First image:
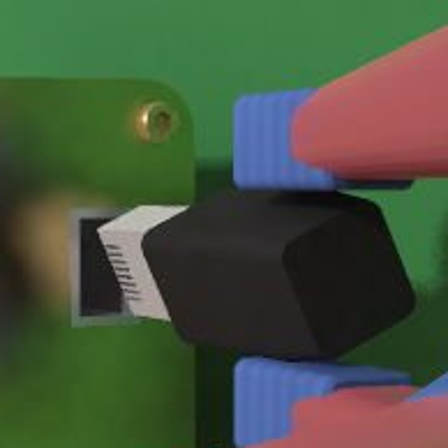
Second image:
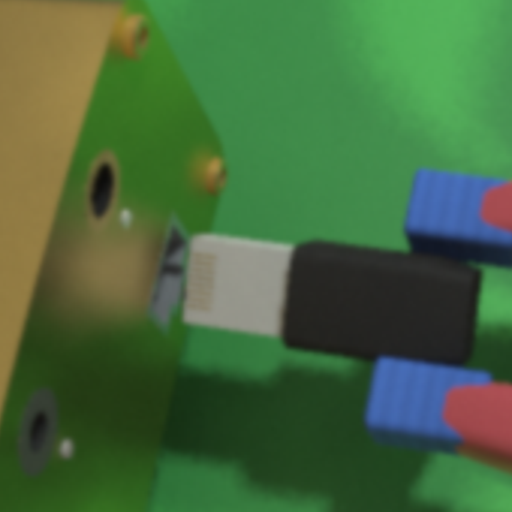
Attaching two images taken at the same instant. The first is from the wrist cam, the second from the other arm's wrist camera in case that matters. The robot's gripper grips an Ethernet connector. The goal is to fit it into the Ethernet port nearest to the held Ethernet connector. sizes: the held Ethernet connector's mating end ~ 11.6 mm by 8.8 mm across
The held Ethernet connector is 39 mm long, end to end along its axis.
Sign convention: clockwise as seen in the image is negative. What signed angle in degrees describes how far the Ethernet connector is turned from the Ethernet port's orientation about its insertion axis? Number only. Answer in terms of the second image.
25
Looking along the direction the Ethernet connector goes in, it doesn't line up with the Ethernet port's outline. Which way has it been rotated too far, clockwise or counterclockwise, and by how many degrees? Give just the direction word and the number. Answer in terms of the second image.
counterclockwise 25
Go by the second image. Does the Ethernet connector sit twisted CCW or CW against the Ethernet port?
It sits twisted 25° CCW.
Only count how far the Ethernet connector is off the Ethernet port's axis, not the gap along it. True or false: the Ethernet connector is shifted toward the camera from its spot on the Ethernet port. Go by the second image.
False
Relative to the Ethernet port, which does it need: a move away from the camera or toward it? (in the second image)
toward
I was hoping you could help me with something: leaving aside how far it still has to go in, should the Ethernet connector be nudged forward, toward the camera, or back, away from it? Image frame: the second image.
forward
